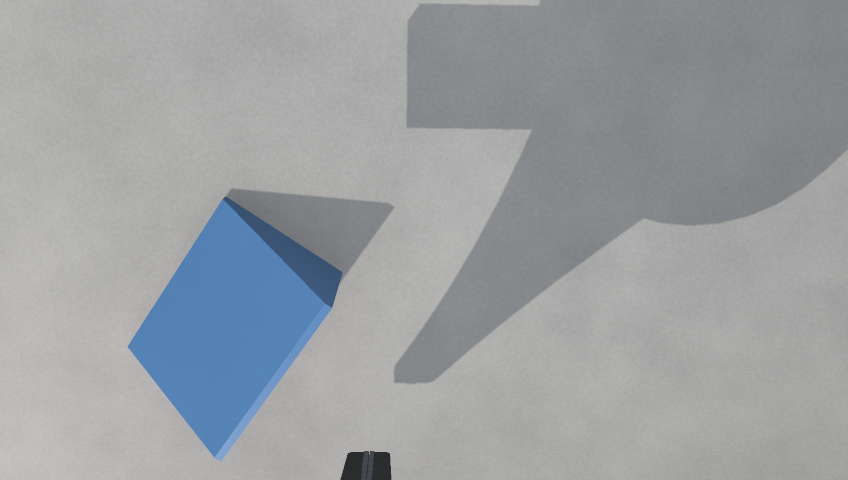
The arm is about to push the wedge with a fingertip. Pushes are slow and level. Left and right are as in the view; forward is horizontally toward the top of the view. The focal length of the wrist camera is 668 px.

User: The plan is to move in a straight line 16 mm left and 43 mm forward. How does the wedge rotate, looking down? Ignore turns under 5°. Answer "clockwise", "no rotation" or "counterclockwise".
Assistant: counterclockwise

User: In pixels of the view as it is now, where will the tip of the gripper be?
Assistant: [300, 310]

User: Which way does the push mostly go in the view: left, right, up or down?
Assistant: up

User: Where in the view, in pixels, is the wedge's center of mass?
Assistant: [243, 330]
